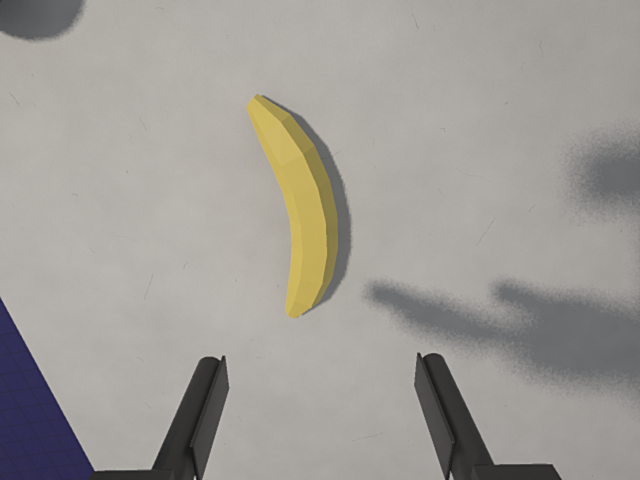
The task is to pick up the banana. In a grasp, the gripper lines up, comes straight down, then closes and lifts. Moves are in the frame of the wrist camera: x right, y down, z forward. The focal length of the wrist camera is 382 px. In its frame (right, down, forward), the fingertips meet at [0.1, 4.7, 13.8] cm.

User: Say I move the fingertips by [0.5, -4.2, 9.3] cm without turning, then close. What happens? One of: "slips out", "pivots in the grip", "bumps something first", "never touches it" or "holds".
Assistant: holds
